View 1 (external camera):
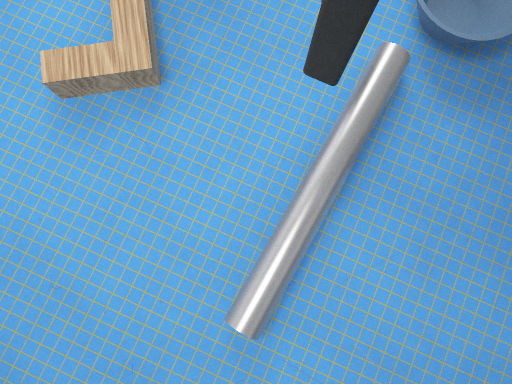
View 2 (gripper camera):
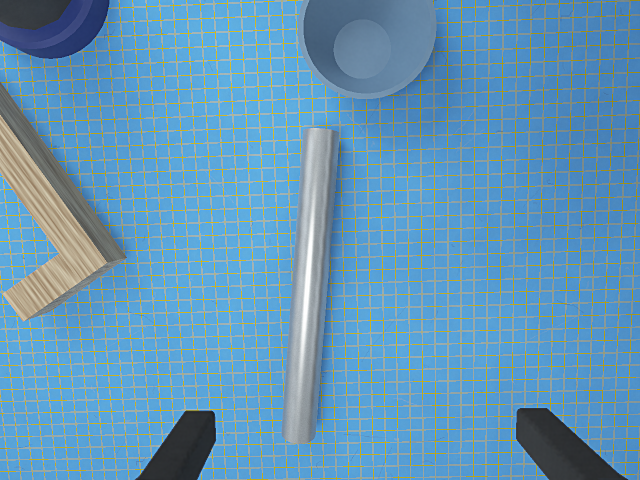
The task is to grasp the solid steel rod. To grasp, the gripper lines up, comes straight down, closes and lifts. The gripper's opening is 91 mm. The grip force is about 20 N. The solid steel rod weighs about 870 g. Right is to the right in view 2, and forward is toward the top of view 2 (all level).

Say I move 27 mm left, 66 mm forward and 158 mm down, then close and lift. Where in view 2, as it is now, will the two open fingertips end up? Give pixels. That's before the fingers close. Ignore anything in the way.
(241, 208) and (369, 206)

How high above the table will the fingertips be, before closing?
12 mm

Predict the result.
It swings in the fingers, since they grip too far from its center of mass.

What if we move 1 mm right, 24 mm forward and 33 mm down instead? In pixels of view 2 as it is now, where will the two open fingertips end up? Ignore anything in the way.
(241, 317) and (477, 314)

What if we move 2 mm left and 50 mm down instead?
(244, 360) and (453, 358)

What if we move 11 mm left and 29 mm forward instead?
(179, 332) and (483, 329)
